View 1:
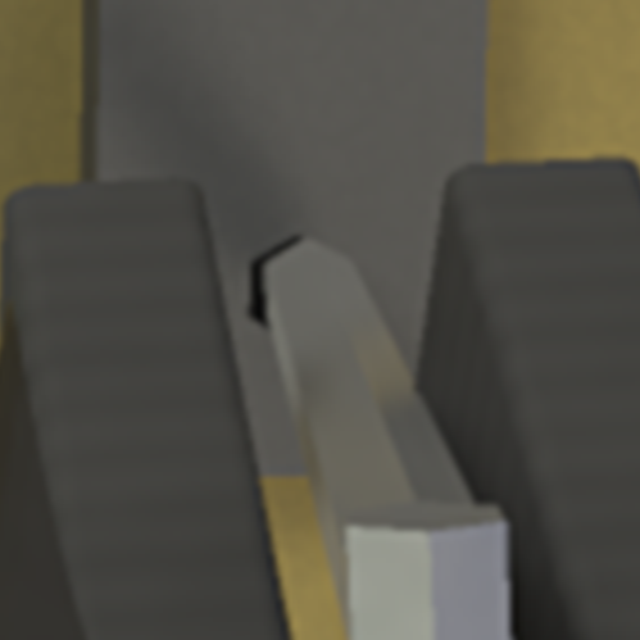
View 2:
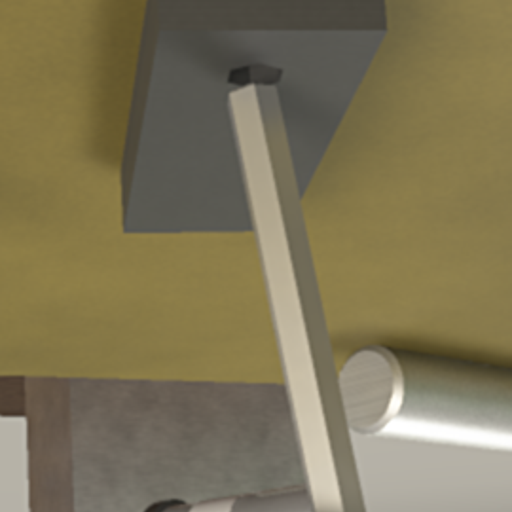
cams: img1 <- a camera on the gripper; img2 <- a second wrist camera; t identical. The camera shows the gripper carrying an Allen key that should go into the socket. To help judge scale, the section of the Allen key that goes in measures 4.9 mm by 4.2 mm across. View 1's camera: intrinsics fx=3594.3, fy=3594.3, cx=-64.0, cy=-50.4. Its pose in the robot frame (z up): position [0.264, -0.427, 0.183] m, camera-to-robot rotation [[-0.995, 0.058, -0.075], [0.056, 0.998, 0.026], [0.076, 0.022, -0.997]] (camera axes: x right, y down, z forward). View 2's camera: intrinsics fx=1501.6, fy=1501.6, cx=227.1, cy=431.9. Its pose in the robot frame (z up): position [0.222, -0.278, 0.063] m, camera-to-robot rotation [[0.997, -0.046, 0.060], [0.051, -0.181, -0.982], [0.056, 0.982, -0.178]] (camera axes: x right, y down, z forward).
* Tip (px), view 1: (309, 286)
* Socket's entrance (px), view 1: (296, 290)
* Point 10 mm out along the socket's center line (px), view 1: (333, 315)
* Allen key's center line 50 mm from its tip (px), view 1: (366, 442)
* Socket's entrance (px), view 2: (255, 76)
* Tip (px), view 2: (250, 91)
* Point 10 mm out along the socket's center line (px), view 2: (261, 182)
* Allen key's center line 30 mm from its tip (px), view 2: (318, 415)
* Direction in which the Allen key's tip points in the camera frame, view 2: [-0.19, -0.97, 0.16]
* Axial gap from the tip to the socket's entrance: 1.4 mm
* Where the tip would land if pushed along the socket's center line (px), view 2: (250, 77)
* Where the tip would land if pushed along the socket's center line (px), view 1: (304, 283)
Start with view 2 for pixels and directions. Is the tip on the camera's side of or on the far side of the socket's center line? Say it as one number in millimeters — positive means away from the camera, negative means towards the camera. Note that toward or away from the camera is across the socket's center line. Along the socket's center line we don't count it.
0.3
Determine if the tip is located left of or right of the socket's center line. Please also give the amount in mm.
Left, 0.5 mm
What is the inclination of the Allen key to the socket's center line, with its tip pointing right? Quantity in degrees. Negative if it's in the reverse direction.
-8
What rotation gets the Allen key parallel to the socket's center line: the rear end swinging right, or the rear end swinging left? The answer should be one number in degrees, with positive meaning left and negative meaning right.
8
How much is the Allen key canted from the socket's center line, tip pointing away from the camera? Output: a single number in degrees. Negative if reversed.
-1
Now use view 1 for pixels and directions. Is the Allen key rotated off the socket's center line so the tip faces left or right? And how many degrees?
Right, 8 deg
